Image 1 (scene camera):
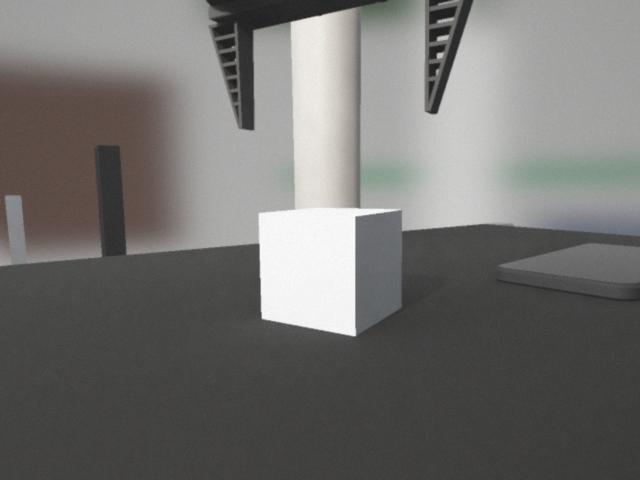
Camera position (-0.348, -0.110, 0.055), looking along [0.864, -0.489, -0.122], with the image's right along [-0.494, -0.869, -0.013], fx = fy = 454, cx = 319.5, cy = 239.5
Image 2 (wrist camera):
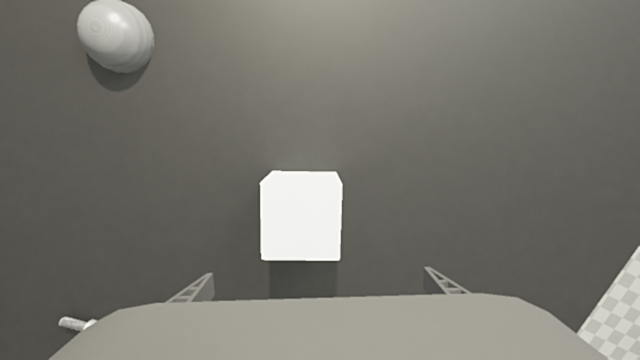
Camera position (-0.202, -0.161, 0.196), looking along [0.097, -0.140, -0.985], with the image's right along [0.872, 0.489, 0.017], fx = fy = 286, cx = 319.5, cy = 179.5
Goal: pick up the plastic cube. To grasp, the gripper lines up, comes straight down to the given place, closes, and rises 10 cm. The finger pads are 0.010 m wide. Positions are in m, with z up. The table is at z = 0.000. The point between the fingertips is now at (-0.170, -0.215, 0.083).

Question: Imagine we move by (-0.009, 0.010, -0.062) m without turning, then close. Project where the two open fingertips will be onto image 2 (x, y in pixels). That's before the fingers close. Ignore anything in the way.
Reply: (242, 213) and (384, 209)

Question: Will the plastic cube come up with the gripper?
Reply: Yes.
